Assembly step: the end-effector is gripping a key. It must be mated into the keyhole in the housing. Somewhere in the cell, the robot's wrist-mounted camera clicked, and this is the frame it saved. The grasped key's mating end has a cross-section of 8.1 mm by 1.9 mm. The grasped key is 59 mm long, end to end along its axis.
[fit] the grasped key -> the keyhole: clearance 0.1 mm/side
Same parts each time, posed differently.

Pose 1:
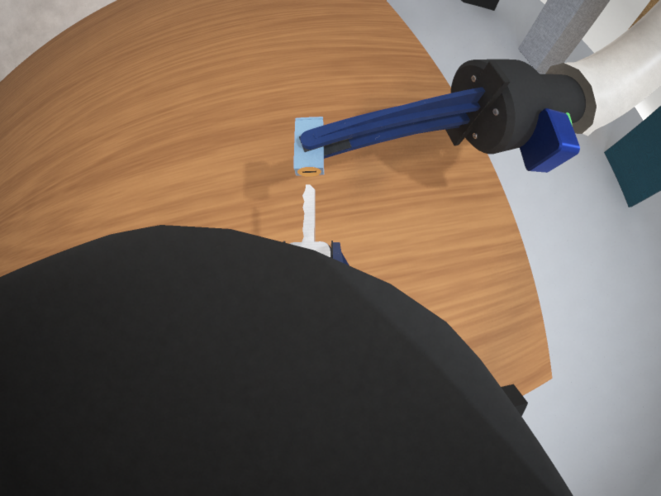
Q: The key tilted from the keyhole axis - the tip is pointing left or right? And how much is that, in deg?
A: right, 1°
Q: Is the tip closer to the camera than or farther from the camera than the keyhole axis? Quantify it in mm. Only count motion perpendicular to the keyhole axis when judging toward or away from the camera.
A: closer, 2 mm
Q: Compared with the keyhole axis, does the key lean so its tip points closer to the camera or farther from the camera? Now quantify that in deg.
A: closer, 5°
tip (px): x=308, y=185
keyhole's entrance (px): x=309, y=171
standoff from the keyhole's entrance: 9 mm

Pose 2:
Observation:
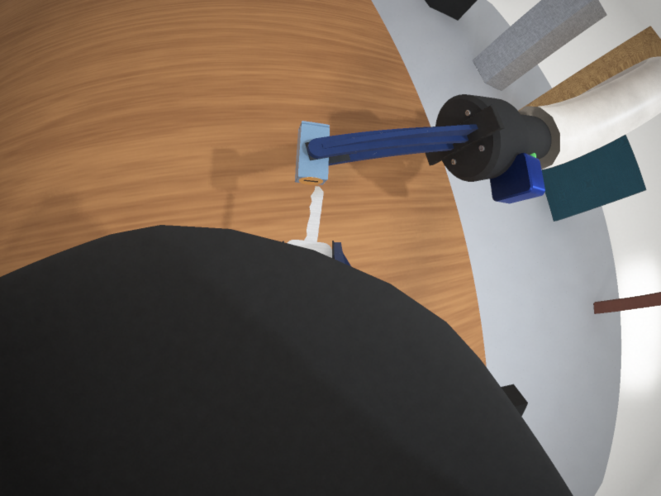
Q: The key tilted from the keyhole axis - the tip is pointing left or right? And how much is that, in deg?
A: right, 6°
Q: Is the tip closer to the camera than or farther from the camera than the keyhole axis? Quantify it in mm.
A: farther, 3 mm
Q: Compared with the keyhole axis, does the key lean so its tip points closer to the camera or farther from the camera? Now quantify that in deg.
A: farther, 4°
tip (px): x=317, y=186
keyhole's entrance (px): x=311, y=181
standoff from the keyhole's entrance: 2 mm

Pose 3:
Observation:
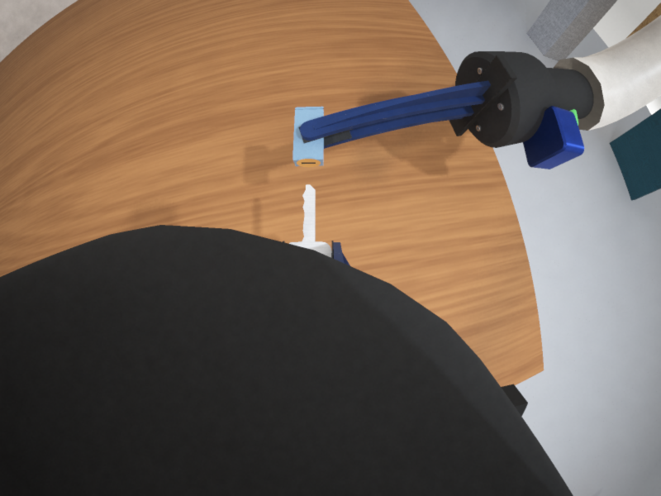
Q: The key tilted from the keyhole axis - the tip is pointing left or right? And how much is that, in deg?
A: 0°
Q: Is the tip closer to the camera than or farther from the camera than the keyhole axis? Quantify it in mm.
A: 0 mm
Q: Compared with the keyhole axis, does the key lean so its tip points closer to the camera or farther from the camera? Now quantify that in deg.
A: 0°
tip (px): x=308, y=185
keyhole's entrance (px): x=308, y=163
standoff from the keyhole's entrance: 14 mm

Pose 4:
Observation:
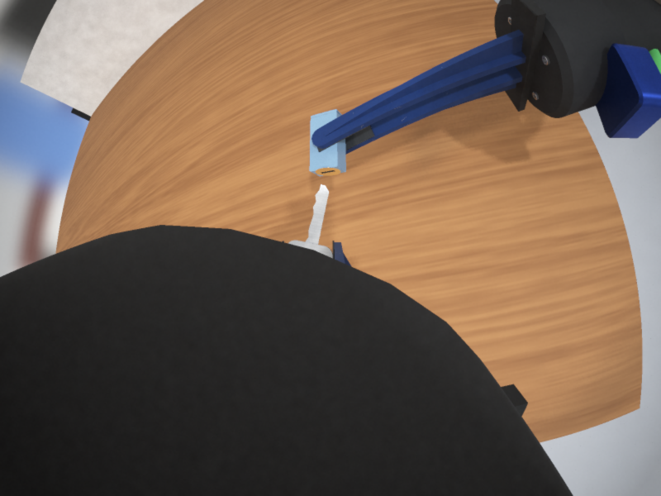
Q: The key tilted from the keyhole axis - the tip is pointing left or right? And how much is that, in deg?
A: right, 12°
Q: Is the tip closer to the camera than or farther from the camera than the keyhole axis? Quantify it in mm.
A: farther, 1 mm
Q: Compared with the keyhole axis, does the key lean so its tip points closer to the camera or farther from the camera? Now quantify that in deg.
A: closer, 7°
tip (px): x=323, y=185
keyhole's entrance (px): x=327, y=171
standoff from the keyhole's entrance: 8 mm

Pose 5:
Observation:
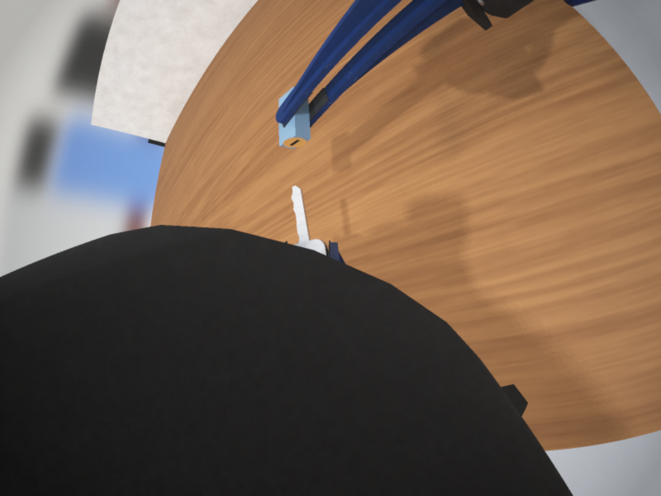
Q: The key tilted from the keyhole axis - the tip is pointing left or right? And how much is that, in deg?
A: left, 6°
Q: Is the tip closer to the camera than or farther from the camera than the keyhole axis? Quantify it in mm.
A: farther, 1 mm
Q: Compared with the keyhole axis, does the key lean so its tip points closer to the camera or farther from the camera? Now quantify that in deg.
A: farther, 1°
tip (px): x=294, y=186
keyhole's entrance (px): x=294, y=142
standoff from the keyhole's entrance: 28 mm

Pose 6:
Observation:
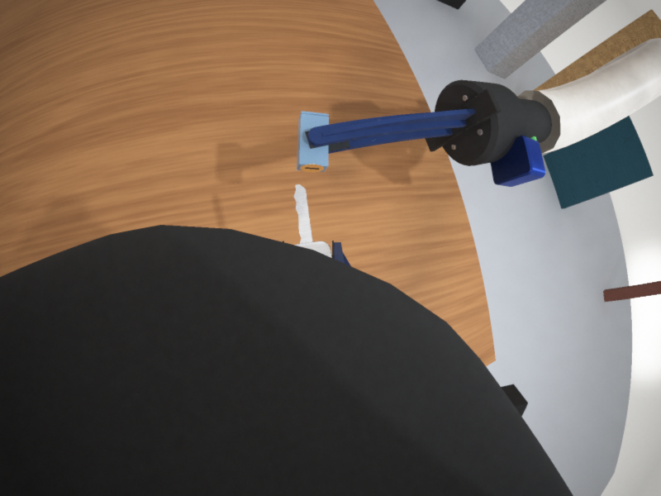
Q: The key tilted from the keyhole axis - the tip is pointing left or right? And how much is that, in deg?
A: left, 8°
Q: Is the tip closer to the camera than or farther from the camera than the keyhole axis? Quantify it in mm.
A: closer, 8 mm
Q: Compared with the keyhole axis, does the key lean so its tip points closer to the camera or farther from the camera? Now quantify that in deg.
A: closer, 7°
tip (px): x=297, y=184
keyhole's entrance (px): x=312, y=168
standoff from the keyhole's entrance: 13 mm

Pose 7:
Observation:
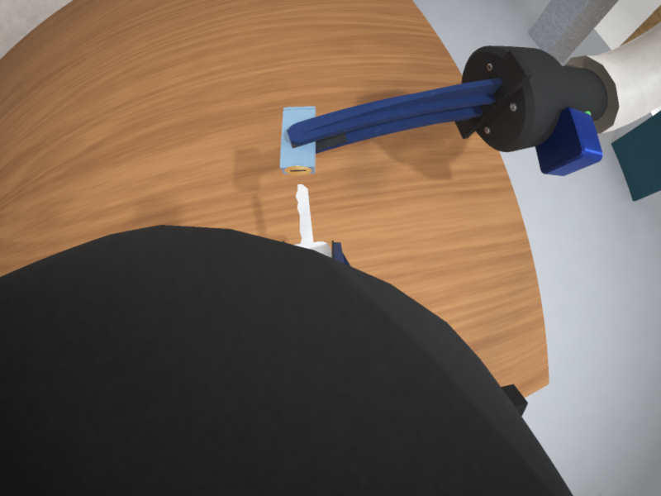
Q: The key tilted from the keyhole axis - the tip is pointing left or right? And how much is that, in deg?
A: left, 7°
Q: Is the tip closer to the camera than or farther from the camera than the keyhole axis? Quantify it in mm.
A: farther, 12 mm
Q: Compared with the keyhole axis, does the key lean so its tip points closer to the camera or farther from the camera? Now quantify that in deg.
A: closer, 7°
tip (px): x=299, y=184
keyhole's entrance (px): x=298, y=170
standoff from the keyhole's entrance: 4 mm

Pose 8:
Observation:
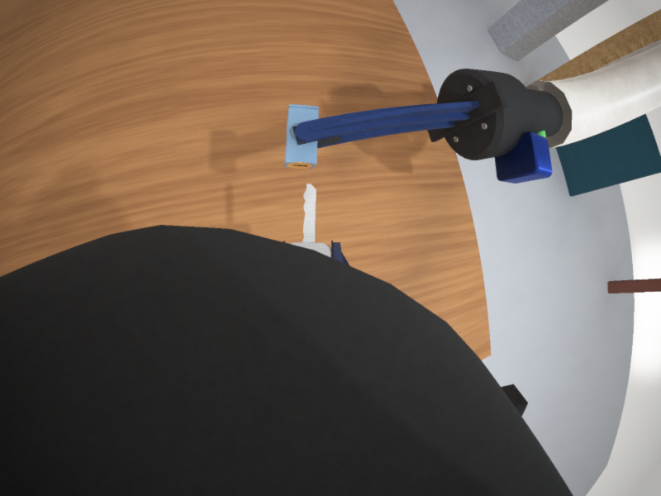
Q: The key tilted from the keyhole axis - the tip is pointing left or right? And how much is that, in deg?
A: 0°
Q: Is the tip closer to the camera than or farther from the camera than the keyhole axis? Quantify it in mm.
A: 0 mm
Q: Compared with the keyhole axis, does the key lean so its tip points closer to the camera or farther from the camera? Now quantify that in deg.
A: 0°
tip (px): x=309, y=184
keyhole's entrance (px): x=300, y=165
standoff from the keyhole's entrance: 11 mm
